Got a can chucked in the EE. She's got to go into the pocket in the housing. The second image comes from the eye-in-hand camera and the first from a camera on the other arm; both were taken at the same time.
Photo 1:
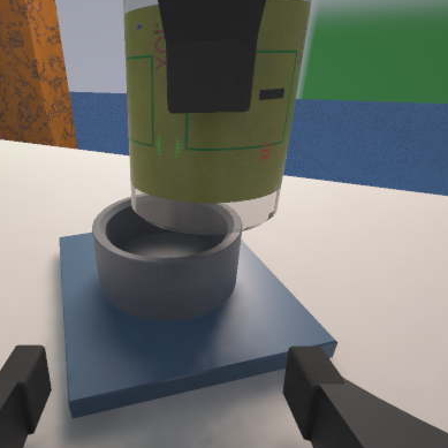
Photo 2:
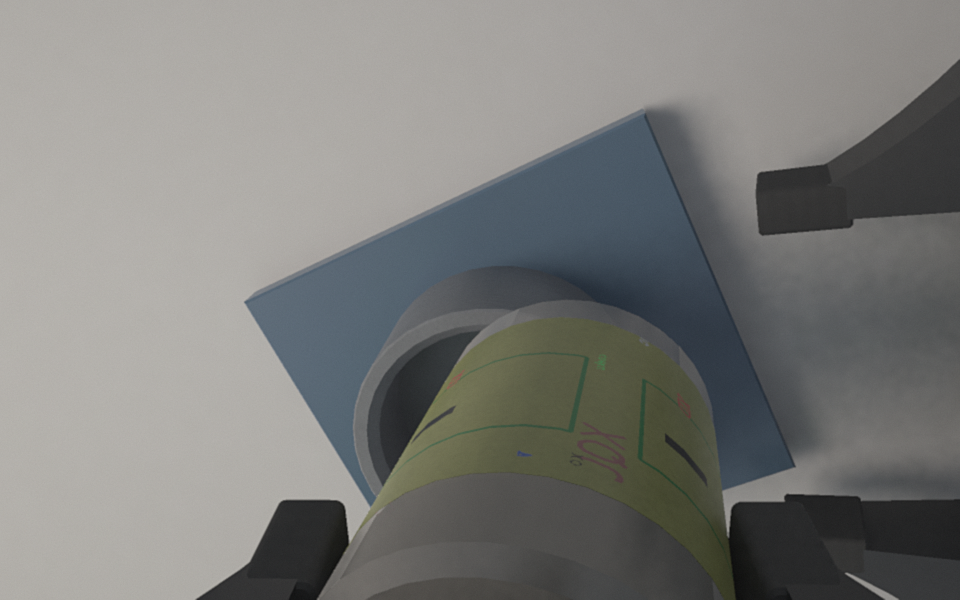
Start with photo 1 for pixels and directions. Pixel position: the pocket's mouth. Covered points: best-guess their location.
(165, 220)
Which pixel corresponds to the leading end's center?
(201, 207)
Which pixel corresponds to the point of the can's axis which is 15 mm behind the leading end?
(204, 159)
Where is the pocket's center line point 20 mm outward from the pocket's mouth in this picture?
(164, 169)
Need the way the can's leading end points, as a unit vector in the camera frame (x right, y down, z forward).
[0.03, 0.89, 0.46]
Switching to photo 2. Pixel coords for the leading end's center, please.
(575, 418)
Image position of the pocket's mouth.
(494, 445)
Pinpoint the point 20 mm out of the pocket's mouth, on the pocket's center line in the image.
(481, 508)
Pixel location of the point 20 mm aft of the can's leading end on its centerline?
(561, 487)
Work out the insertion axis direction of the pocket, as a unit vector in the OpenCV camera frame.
[0.13, -0.34, 0.93]
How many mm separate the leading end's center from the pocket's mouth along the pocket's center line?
13.3 mm
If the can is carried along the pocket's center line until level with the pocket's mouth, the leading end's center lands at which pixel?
(576, 382)
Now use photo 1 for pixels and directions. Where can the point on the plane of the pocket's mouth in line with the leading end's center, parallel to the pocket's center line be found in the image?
(200, 244)
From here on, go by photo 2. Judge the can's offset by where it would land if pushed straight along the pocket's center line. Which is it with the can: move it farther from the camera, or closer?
Move it farther from the camera, 15.5 mm.
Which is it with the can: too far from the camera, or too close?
Too close to the camera, 15.5 mm.
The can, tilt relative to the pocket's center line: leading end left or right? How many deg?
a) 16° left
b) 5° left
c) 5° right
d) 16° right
c
